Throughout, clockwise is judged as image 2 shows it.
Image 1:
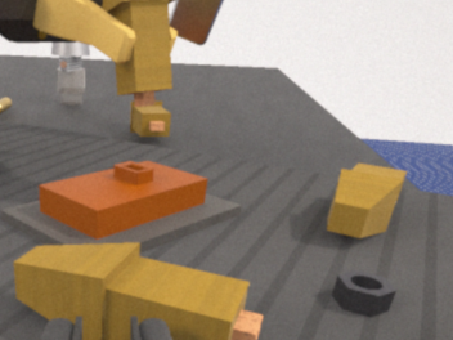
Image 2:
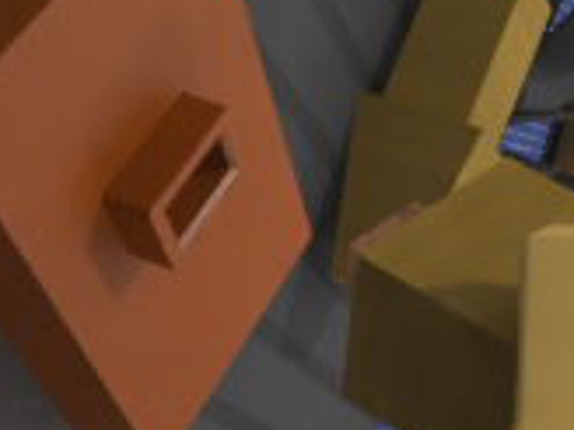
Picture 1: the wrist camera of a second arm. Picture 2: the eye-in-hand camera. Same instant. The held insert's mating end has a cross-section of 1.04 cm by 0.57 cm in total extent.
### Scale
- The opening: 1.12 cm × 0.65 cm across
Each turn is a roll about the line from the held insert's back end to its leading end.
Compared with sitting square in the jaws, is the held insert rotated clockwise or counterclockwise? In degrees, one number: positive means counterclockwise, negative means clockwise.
-25
